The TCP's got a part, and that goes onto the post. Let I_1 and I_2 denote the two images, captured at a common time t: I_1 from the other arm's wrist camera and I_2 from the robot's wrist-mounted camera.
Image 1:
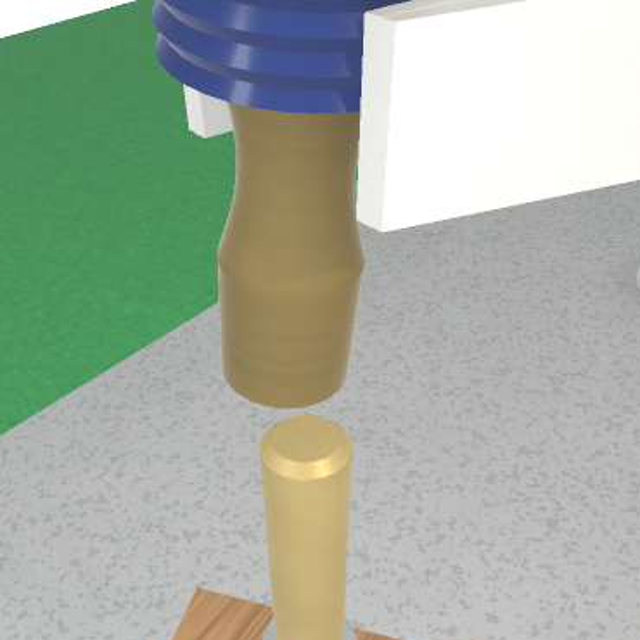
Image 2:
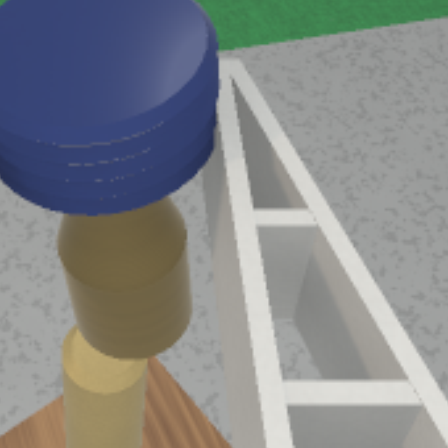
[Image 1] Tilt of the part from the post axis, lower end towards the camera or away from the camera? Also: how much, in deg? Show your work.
If it were straight, the part would be seen about 53° from end-on
It's seen about 48° from end-on
Its rear end leans 53 - 48 = 5° towards the camera, so its lower end points away from the camera
=> Away, 5°

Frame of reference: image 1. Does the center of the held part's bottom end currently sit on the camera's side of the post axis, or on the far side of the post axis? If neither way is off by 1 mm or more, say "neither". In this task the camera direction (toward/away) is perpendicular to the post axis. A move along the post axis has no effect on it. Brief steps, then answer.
Image 1: lower end at [284, 364], post at [305, 437]
Image 2: lower end at [133, 306], post at [104, 346]
Let g be the gap along the axis, d the offset away from image 1's camera, and s the offset to the right in image 1
s ≈ -2.8 mm
In image 1 it looks 11.1 mm out along the axis: 0.74 g + 0.68 d + 0.01 s = 11.1
In image 2 it looks 6.2 mm out along the axis: 0.5 g - 0.49 d - 0.71 s = 6.2
Solving: g = 11.8 mm, d = 3.5 mm
=> Far side

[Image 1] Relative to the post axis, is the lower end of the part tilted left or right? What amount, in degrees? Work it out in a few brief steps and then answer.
Lower end at [284, 364]
30 mm back along its center line: [295, 174]
If it were straight, that would be at [276, 164]
The difference has a component of 19.4 px right
At about 8.34 px/mm, that's 19.4 / 8.34 = 2.3 mm
Its rear end leans asin(2.3 / 30) = 4° that way, so its lower end points left
=> Left, 4°

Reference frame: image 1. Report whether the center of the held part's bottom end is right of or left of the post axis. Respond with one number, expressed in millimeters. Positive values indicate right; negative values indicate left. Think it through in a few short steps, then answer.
Lower end at [284, 364], post at [305, 437]
Gap along the axis ≈ 11.9 mm
Pushed straight on, it lands at [287, 423]
Its miss has a component of 17.6 px left
Scale that way ≈ 6.2 px/mm
Offset = 17.6 / 6.2 = 2.8 mm
=> -2.8
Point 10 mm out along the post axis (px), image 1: [304, 388]
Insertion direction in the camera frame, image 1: [0.04, 0.70, 0.71]
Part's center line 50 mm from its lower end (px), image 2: [95, 85]
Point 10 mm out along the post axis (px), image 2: [105, 314]
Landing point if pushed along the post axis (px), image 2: [131, 345]
